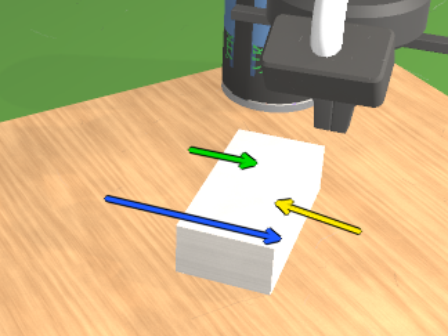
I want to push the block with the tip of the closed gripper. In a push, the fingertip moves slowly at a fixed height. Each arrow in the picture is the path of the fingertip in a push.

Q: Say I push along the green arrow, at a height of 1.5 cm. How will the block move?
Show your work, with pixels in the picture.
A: The push goes from (190, 149) to (253, 162).
In the picture, it goes mostly right.
The center of mass is at (253, 206).
The push's line passes above the center of mass.
Pushing right, above the center of mass, turns it clockwise.
Answer: It slides, and turns clockwise by about 20° (seen from above).
